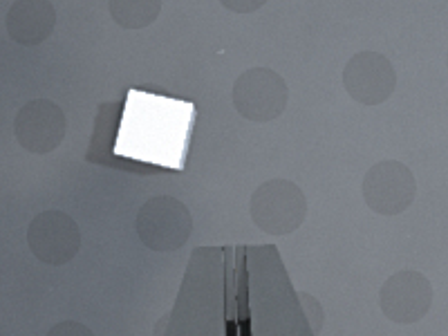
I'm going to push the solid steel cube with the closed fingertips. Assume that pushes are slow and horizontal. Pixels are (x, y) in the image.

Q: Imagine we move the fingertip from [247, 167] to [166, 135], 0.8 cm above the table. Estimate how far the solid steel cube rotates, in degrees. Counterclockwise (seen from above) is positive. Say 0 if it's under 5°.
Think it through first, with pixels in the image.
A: In the image, it goes mostly left.
The center of mass is at [157, 131].
The push's line passes through the center of mass.
Pushing left, through the center of mass, slides it with almost no turn.
Answer: 0
